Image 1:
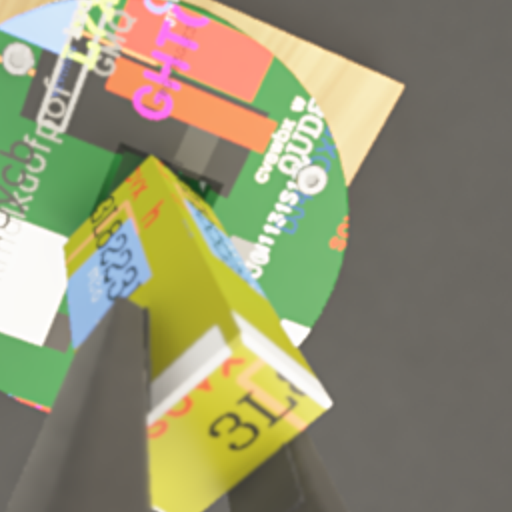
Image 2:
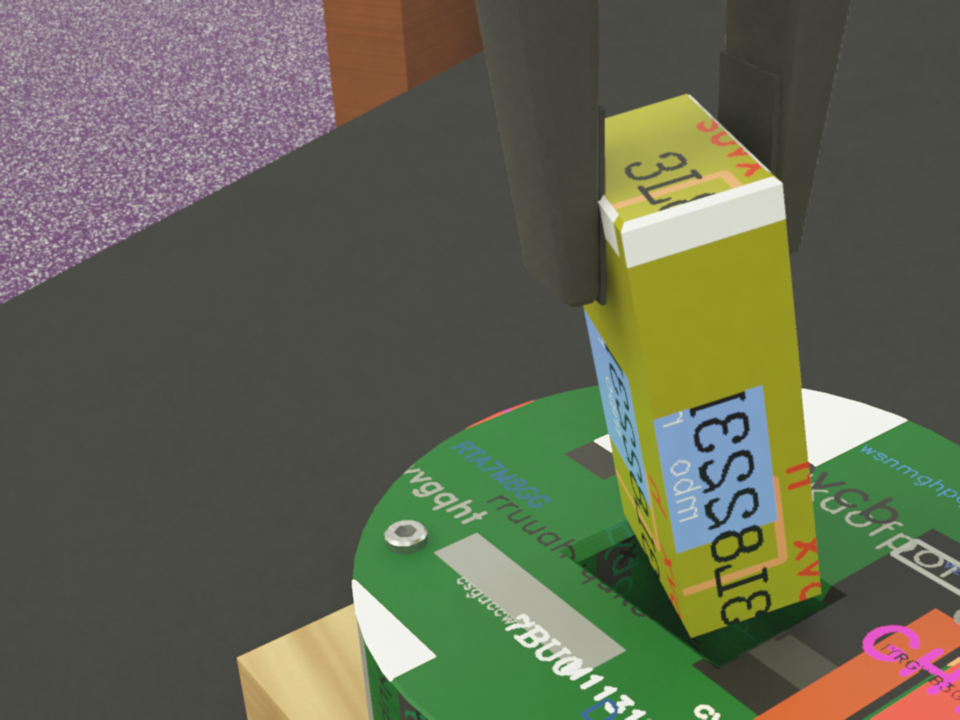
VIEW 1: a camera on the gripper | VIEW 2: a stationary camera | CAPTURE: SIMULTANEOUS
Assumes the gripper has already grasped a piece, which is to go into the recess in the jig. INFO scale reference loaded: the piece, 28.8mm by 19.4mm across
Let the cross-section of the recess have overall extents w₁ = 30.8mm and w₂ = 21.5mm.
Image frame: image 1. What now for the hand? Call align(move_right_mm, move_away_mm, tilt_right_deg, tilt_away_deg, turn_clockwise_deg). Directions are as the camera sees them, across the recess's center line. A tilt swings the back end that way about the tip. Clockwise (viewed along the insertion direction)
align(1.6, 2.3, -10, -4, -22)

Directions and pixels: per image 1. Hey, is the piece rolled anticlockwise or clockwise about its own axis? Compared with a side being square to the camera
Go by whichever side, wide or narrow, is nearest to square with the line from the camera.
anticlockwise

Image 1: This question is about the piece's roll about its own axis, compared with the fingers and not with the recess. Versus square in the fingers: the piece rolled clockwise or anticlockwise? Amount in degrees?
clockwise, 9°

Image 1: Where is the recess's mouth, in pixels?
(142, 229)

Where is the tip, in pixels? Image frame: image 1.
(136, 225)

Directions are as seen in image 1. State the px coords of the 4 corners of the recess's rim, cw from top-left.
(124, 153), (212, 188), (159, 299), (76, 268)

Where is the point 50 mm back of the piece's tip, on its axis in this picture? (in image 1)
(185, 363)

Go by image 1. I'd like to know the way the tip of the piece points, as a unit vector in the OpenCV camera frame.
[-0.15, -0.44, 0.89]

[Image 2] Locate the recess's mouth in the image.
(698, 572)

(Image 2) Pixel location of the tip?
(717, 555)

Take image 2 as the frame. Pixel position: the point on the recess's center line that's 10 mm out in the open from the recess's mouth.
(700, 516)

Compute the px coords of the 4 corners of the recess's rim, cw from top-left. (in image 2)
(577, 551), (681, 501), (827, 594), (718, 655)

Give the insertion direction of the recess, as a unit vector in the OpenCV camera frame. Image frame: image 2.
[0.06, 0.88, 0.47]

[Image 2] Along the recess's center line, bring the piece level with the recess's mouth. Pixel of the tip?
(717, 571)

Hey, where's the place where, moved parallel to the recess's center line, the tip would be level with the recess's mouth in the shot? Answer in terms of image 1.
(136, 220)

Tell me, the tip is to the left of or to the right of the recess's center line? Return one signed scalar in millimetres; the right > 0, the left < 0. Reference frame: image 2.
+2.8

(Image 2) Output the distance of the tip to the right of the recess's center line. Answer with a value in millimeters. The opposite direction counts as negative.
+2.8

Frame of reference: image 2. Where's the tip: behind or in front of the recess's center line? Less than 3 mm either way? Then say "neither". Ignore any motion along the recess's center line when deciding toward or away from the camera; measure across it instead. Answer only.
neither

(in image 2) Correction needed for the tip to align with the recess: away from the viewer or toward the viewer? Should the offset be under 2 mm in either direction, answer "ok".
ok
